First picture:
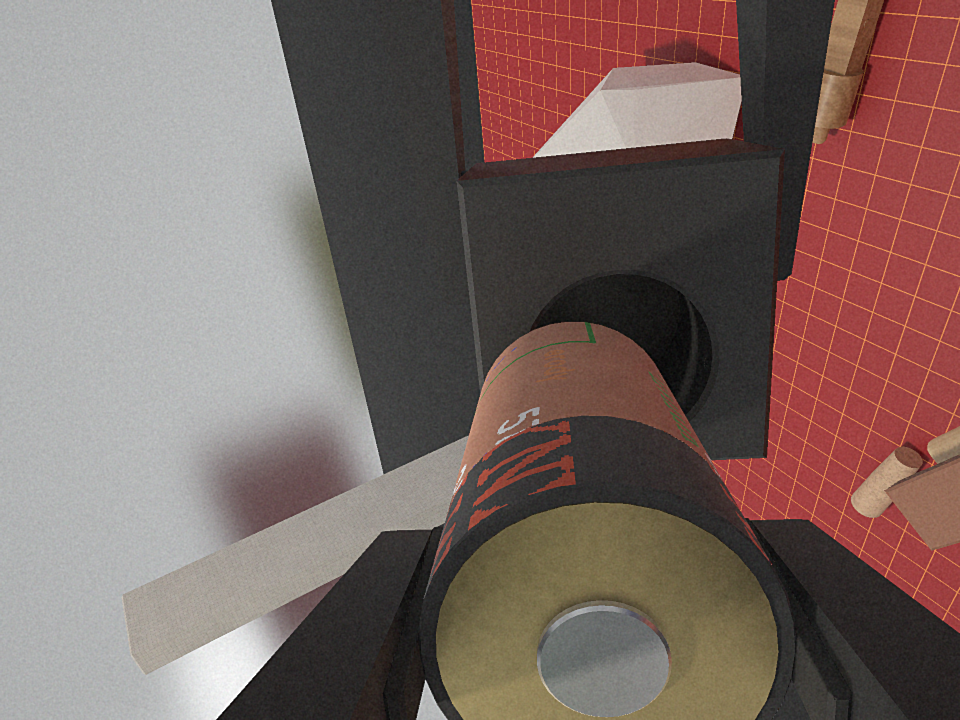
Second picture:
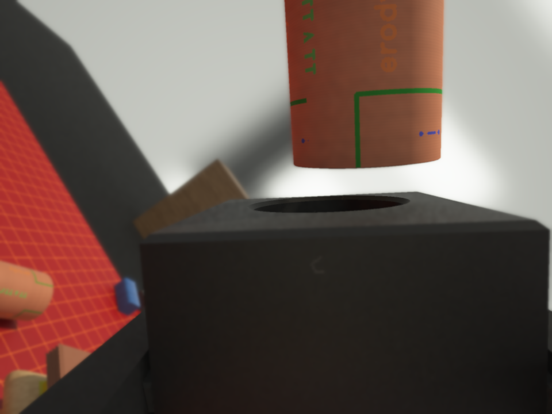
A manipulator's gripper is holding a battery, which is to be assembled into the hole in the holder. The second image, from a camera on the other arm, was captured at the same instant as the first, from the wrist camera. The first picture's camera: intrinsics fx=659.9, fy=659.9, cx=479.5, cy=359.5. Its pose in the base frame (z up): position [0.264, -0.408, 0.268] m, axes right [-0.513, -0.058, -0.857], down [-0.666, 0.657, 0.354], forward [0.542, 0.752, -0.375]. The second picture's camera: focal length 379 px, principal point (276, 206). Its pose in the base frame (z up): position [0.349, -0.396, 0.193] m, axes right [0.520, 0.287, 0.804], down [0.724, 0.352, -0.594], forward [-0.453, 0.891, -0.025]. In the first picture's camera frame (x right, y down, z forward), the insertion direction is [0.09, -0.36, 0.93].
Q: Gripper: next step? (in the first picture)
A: Swing the battery's rear end 5° away from the viewer, pivoting on its tip. Move the battery 9.9 mm to the right and 3.8 mm toward the viewer. Then slide it straight in.
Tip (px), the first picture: (572, 412)
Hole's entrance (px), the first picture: (619, 364)
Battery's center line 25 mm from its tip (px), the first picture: (580, 474)
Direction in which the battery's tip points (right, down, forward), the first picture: [0.09, -0.27, 0.96]
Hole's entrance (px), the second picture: (326, 202)
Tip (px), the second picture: (364, 161)
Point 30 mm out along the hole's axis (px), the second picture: (321, 64)
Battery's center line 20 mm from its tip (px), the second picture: (362, 72)
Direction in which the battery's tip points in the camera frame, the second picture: [0.07, 0.98, 0.19]
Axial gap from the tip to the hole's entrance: 8.6 mm
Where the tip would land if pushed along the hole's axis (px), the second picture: (365, 198)
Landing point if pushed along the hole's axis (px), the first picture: (570, 392)
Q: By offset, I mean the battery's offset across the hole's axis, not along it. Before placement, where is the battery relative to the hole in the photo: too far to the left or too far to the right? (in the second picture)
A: It's too far to the right.
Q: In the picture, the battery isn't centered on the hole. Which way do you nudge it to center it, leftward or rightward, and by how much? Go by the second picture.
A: Leftward, 8.8 mm
